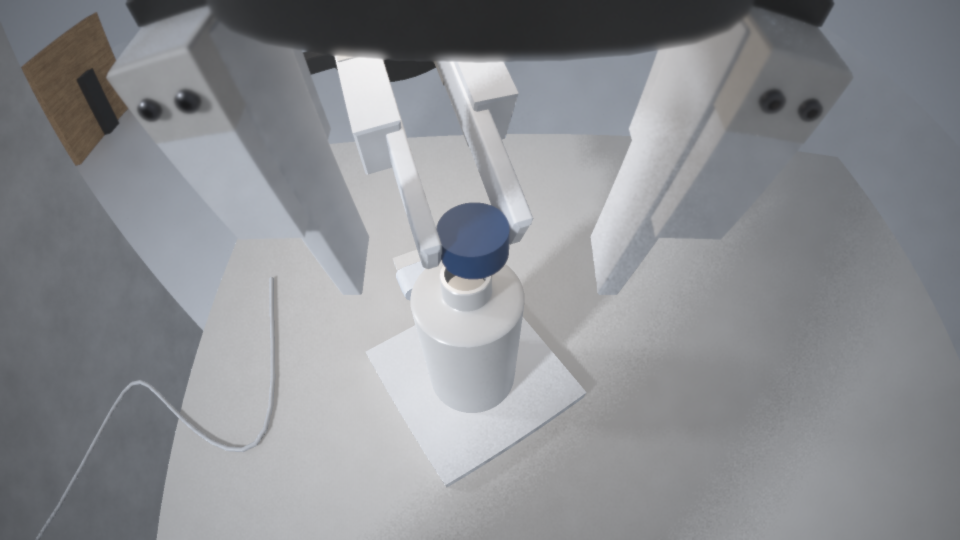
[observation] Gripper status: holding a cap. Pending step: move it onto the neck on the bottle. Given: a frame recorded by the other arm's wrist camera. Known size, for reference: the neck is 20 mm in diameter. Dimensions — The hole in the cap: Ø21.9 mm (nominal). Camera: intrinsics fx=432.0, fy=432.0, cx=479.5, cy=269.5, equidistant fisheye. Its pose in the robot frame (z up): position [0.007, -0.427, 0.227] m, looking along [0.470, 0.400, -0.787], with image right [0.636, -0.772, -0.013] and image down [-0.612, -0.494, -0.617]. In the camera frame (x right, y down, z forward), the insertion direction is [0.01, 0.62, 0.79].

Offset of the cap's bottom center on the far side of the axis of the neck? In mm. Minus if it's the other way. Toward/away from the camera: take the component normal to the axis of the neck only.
2

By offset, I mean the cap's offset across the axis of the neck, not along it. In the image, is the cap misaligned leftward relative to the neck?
No

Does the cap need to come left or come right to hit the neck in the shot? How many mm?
Left, 4 mm

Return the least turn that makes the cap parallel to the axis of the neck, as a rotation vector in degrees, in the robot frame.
[0, 2, 0]

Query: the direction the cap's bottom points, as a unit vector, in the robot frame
[0.04, -0.01, -1.00]

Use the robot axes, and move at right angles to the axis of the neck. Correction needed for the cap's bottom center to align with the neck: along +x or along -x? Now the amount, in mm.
4 mm -x

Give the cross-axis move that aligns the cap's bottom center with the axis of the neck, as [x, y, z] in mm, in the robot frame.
[-4.2, 1.1, 0.0]

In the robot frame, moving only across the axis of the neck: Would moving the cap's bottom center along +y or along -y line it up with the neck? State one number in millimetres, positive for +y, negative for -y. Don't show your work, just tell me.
1

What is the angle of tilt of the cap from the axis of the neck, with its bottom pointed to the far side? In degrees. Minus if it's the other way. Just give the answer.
1

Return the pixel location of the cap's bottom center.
(474, 251)

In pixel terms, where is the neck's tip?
(465, 273)

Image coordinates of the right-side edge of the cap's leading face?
(509, 249)

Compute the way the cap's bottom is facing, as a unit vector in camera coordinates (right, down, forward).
[0.04, 0.60, 0.80]

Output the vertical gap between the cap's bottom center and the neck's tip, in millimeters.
9

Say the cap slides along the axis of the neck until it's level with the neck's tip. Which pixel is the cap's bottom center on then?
(475, 267)

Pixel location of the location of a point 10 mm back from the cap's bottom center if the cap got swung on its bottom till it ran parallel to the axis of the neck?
(474, 233)

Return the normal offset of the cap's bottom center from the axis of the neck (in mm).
4
